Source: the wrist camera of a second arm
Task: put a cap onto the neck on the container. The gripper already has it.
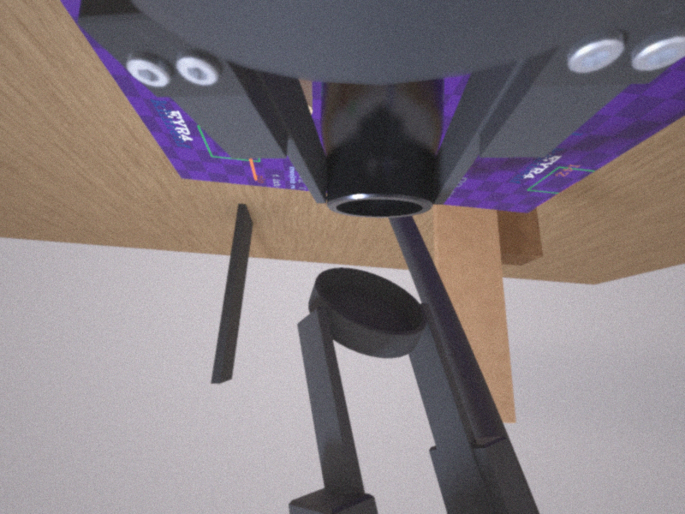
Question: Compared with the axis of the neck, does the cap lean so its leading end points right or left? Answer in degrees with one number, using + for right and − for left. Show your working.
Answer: Leading end at [371, 296]
10 mm back along its center line: [364, 315]
If it were straight, that would be at [371, 319]
The difference has a component of 7.4 px left
At about 2.28 px/mm, that's 7.4 / 2.28 = 3.2 mm
Its tail end leans asin(3.2 / 10) = 19° that way, so its leading end points right
Answer: 19
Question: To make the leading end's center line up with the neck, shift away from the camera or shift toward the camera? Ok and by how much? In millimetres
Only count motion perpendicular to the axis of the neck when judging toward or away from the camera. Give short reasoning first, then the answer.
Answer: Leading end at [371, 296], neck at [378, 209]
Gap along the axis ≈ 38.0 mm
Pushed straight on, it lands at [373, 210]
Its miss has a component of 1.2 px away from the camera
Scale that way ≈ 0.46 px/mm
Offset = 1.2 / 0.46 = 2.6 mm
Answer: 2.6 mm toward
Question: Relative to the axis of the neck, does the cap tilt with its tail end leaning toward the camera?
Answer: No
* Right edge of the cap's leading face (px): [426, 315]
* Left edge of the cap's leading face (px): [316, 277]
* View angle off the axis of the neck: 79 degrees
